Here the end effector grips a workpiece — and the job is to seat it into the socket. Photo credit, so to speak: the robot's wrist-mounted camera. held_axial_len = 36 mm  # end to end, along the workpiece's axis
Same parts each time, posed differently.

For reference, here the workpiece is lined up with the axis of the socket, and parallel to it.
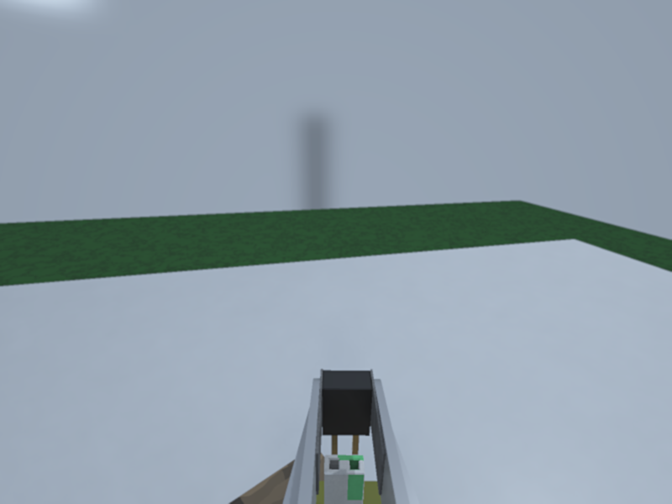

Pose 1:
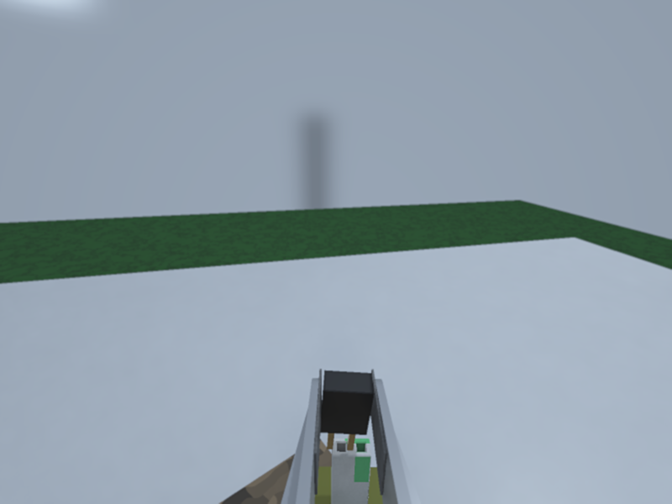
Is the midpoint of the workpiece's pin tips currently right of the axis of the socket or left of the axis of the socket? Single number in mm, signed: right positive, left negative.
-4.5
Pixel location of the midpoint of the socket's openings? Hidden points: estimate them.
[351, 446]
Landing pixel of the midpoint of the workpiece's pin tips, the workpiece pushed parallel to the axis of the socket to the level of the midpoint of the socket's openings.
[339, 452]
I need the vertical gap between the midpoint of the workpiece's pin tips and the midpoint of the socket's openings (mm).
3.2 mm

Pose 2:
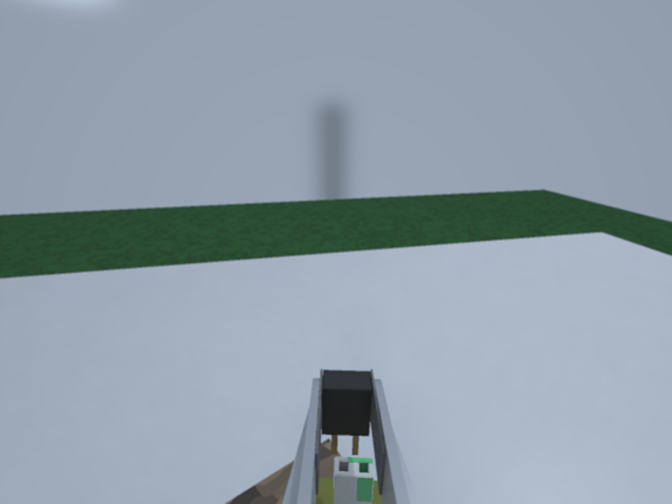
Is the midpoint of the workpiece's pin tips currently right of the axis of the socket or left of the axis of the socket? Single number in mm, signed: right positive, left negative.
-3.7
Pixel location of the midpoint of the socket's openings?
[353, 466]
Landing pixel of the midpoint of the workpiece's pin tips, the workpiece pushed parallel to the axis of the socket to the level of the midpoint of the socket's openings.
[344, 466]
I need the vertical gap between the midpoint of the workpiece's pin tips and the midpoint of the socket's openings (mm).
8.9 mm

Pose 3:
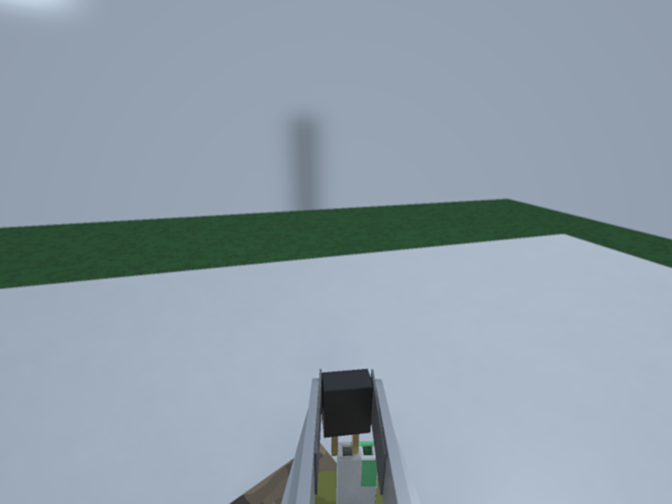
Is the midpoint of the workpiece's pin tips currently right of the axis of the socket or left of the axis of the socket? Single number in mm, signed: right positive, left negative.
-5.0
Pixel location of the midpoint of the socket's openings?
[357, 450]
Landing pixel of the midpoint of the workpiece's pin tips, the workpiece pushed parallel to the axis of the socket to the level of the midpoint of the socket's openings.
[344, 452]
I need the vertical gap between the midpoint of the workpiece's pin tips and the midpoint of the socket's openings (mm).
0.2 mm
